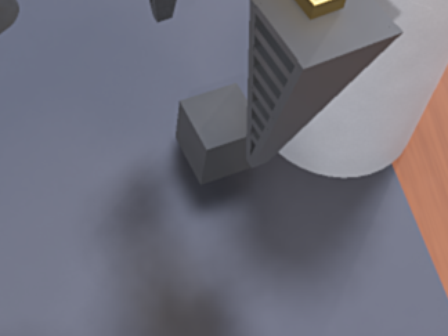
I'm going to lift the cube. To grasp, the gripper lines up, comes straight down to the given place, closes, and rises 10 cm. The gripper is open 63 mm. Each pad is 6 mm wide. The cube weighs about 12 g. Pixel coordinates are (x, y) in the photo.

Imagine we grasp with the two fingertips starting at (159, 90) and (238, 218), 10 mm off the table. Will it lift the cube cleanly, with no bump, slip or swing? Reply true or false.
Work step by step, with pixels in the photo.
Way in: clear.
The fingers overlap it by 14 mm from their tips.
Width at the pads: 23 mm
Once gripped, the pads press on it head-on.
Weight: about 12 g
Center of mass: (218, 133), 11 mm horizontally from the middle of where it's gripped
The pads can hold that.
Answer: true
